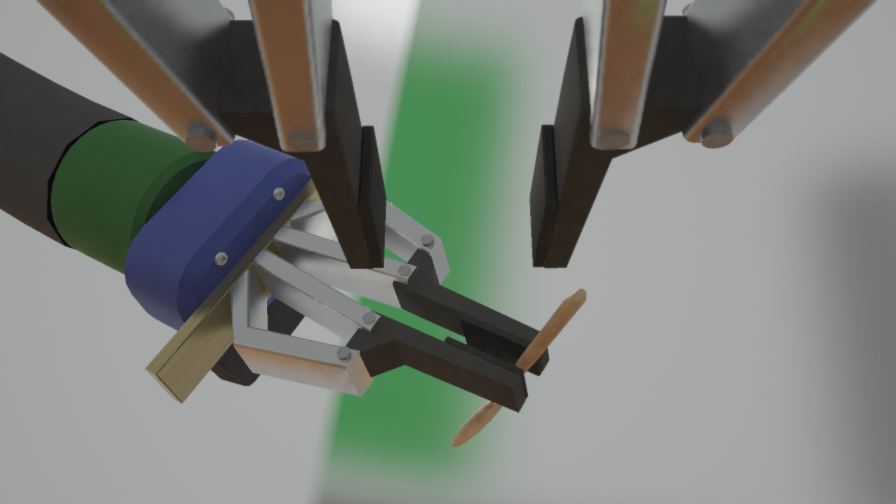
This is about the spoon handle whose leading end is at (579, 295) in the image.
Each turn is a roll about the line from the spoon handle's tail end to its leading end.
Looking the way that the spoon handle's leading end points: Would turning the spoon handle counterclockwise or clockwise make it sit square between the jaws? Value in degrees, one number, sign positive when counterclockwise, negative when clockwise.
-16
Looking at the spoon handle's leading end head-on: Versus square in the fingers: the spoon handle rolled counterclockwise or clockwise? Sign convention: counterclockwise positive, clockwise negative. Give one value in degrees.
-16
